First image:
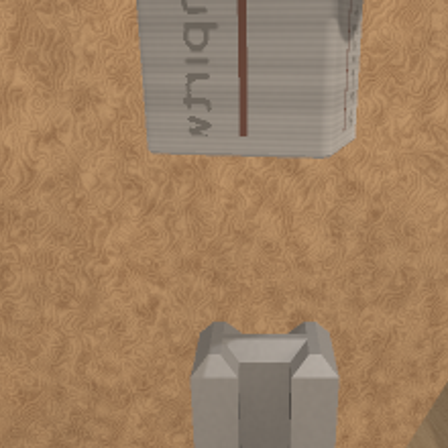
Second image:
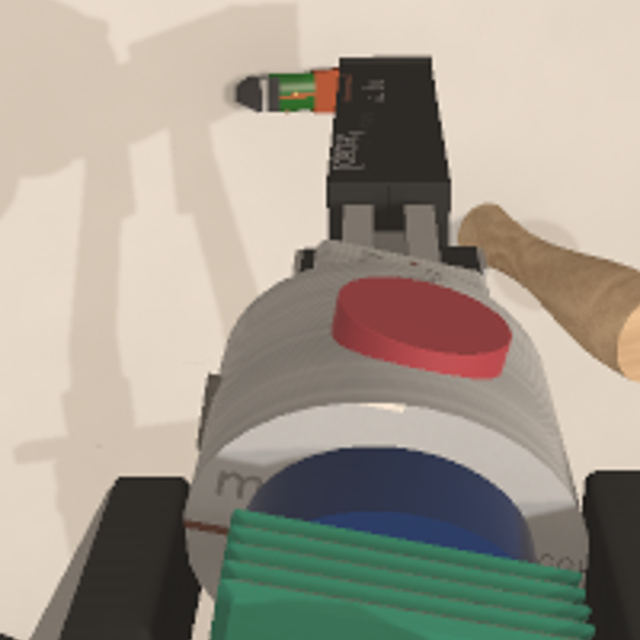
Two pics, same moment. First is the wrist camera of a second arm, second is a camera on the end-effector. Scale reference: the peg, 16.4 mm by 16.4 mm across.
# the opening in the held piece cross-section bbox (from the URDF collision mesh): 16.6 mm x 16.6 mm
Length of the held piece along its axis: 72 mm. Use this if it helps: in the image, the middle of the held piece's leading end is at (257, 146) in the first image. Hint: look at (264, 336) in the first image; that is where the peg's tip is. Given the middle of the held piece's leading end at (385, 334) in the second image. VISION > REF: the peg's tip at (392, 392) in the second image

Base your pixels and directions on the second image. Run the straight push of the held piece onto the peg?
Not yet. Roll the held piece 13 degrees counterclockwise, as seen from its tail end. Move the held piece 0.8 mm right and 16.6 mm away from the camera. Then slide it straight on.
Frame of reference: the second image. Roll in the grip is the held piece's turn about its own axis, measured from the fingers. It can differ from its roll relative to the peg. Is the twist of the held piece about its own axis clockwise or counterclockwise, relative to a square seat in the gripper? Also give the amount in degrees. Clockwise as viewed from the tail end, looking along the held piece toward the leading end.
clockwise, 13 degrees
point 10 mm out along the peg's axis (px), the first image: (264, 243)
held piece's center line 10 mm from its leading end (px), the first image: (256, 43)
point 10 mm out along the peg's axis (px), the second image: (393, 424)
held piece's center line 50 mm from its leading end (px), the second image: (388, 552)
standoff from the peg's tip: 17.6 mm
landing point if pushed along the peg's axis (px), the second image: (385, 282)
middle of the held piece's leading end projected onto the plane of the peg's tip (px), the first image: (258, 298)
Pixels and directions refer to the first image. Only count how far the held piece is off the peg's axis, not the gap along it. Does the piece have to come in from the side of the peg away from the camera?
Yes
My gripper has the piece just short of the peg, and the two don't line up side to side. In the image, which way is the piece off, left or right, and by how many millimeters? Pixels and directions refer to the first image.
Left, 0.8 mm
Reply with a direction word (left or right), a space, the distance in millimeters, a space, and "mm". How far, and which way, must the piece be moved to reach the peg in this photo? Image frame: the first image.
right 0.8 mm
